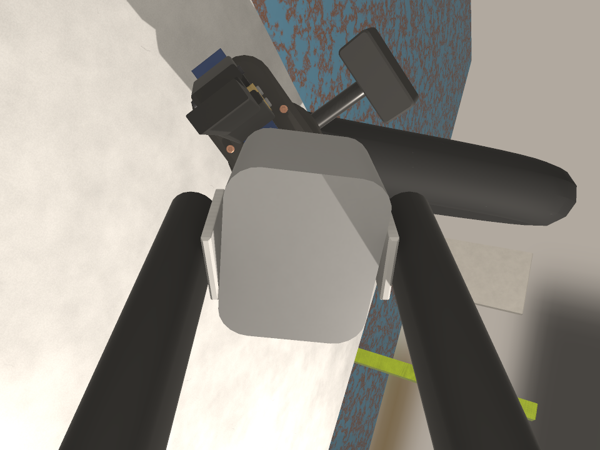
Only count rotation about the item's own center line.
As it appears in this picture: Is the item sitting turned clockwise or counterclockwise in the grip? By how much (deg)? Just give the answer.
7° clockwise

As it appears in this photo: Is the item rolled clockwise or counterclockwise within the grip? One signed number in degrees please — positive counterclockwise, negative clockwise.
-7
